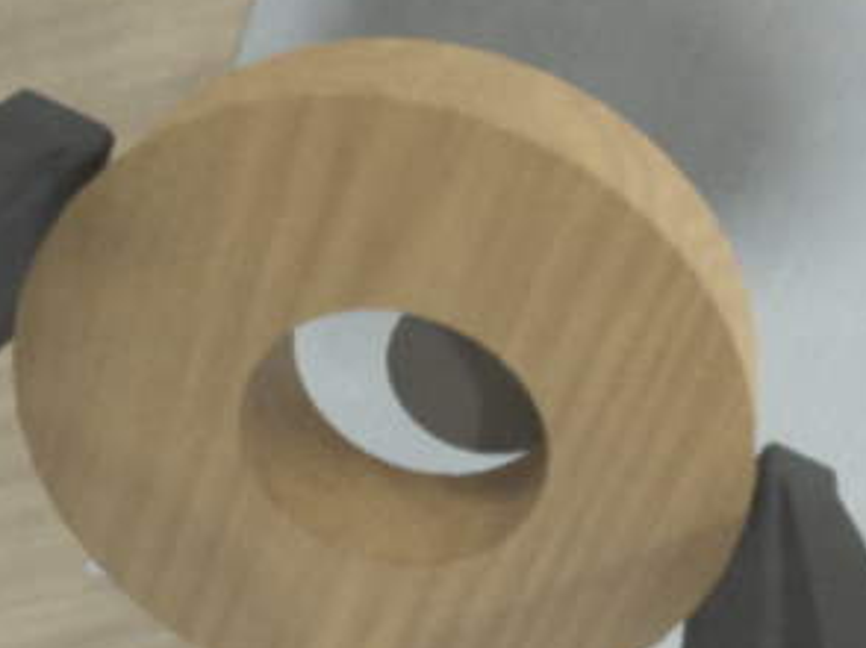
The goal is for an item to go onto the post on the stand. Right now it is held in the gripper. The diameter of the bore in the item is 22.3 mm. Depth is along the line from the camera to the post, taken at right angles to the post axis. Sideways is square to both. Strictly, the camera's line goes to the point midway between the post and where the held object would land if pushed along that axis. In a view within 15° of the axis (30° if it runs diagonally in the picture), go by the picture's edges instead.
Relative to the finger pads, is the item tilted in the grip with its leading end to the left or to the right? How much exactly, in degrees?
0.0°
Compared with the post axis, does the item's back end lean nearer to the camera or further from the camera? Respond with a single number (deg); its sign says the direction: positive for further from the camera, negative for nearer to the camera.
0.0
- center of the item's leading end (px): [434, 359]
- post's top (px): [486, 372]
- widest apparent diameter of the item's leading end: 678 px
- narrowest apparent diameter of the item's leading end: 557 px
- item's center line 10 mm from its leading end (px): [405, 423]
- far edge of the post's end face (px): [454, 447]
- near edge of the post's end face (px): [520, 292]
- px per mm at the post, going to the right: 12.3
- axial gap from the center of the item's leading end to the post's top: 1.5 mm
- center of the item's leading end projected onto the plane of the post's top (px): [438, 350]
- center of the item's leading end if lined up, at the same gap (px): [483, 381]
